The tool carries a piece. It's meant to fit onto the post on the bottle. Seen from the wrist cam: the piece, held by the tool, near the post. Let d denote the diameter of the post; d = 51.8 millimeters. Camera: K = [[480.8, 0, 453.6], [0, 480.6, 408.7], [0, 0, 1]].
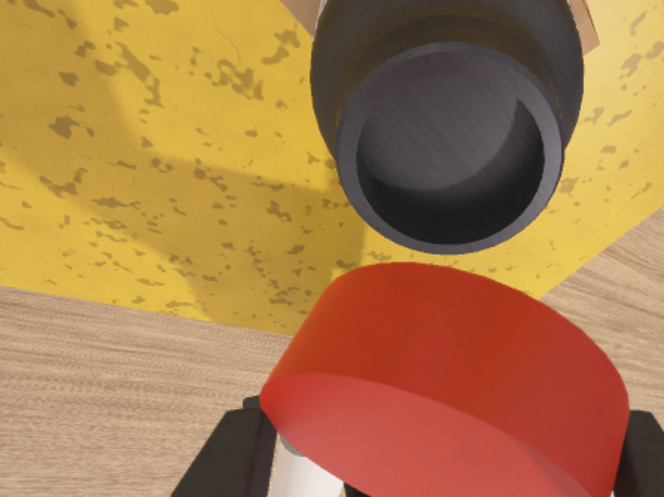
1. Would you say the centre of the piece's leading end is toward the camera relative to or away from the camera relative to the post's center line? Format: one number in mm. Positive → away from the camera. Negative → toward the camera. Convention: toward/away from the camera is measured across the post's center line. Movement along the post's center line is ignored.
1.8

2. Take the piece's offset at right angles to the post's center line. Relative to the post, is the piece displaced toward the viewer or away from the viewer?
Away from the viewer

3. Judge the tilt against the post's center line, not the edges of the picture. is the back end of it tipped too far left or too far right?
left

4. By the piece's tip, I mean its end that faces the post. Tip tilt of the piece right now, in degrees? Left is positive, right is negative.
-22°
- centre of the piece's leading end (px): x=464, y=383
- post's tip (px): x=450, y=173
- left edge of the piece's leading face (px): x=324, y=342
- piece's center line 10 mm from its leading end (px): x=444, y=431
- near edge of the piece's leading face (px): x=460, y=268
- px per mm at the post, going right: 4.4
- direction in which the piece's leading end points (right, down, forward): [0.34, -0.83, 0.43]
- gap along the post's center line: 54.6 mm
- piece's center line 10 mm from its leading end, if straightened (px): x=466, y=434
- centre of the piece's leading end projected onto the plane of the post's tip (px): x=454, y=180
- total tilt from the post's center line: 22 degrees
